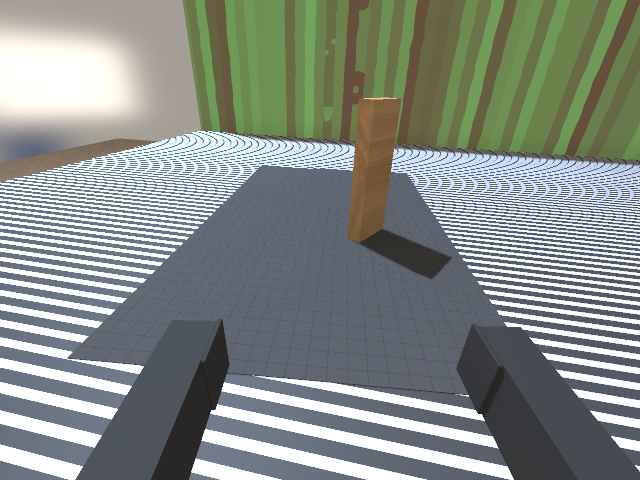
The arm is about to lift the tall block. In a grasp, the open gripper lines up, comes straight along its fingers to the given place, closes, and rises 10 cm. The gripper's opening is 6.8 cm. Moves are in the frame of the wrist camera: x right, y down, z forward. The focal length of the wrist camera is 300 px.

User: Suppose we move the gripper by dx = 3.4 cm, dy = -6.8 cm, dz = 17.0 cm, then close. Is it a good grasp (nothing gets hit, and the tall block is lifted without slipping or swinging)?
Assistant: Yes.
